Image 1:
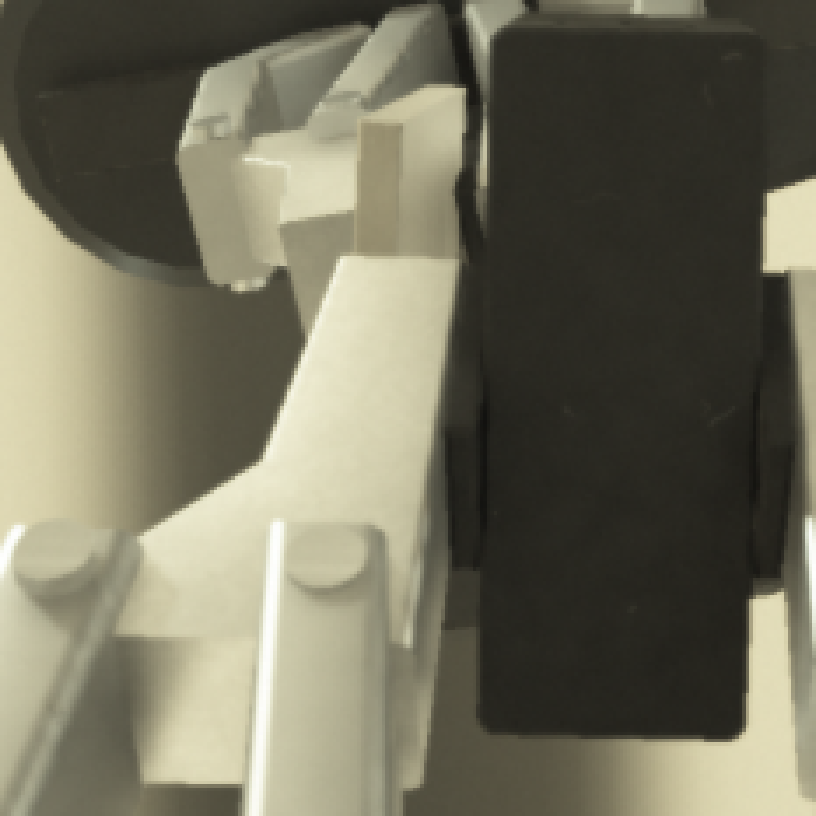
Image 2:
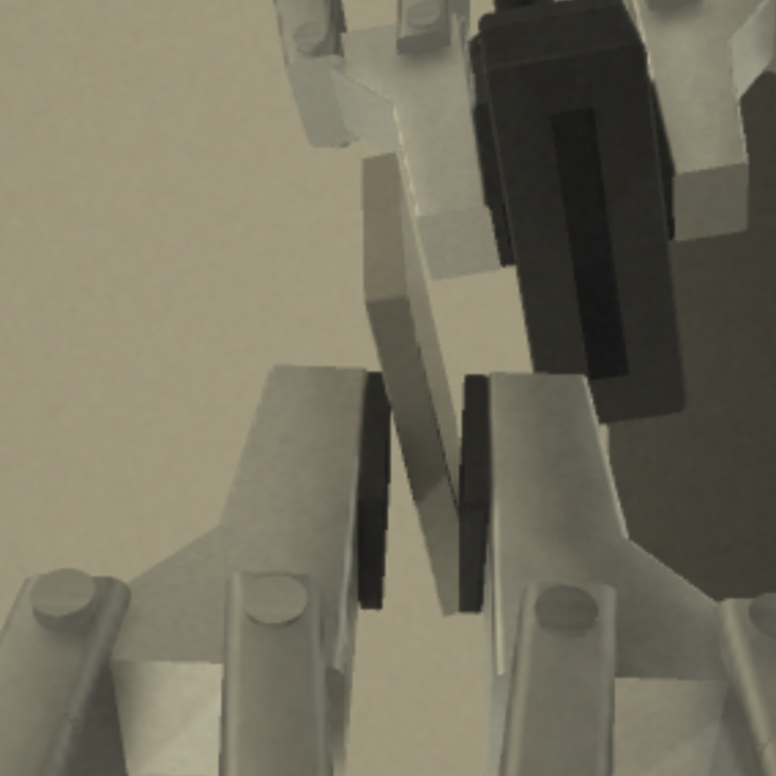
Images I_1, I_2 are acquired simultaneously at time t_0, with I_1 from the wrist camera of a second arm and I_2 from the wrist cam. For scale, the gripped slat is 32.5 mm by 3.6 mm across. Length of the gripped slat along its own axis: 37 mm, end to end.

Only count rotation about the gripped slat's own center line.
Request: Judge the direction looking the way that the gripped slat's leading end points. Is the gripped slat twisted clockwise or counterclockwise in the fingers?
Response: counterclockwise
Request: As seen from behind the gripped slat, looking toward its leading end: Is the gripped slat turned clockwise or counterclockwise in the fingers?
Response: counterclockwise
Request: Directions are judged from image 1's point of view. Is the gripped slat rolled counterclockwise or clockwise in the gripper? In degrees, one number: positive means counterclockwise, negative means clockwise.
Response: -13.3
